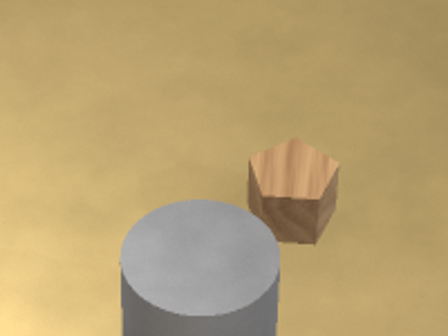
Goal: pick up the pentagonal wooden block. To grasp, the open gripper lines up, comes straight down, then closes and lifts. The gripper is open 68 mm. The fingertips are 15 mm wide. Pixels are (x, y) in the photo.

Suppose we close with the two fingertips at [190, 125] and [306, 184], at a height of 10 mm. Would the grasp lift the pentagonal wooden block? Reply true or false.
false
